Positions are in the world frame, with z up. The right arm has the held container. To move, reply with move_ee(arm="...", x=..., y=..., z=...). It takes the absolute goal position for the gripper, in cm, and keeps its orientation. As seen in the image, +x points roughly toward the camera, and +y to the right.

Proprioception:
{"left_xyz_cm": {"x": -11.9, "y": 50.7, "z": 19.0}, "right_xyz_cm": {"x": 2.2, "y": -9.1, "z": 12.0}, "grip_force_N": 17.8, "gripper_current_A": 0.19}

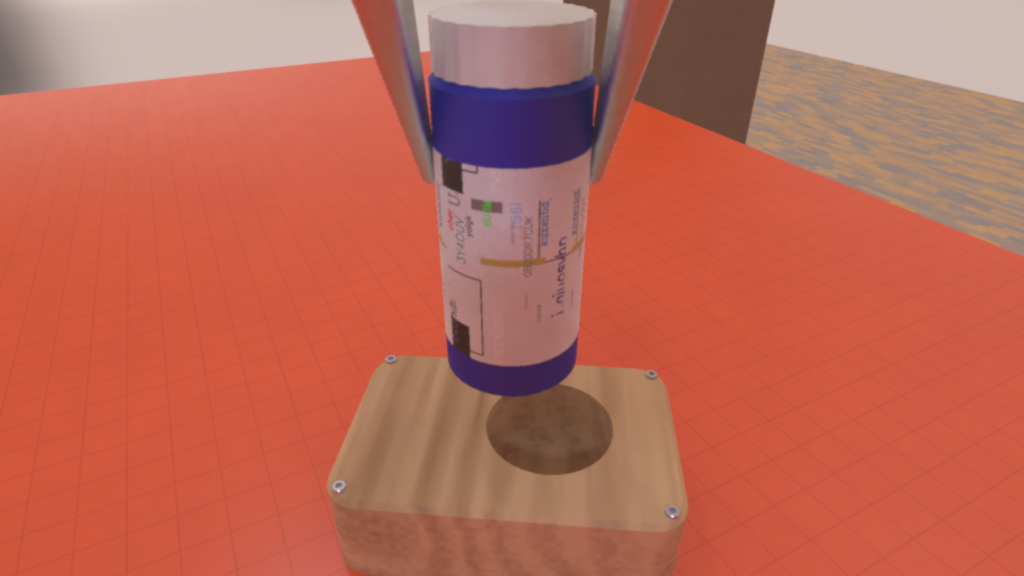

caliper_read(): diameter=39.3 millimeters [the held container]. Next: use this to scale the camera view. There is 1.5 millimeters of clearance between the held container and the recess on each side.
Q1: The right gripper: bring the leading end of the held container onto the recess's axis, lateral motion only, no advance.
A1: move_ee(arm="right", x=2.0, y=-7.9, z=12.0)

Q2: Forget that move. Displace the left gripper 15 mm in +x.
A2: move_ee(arm="left", x=-10.4, y=50.7, z=19.0)
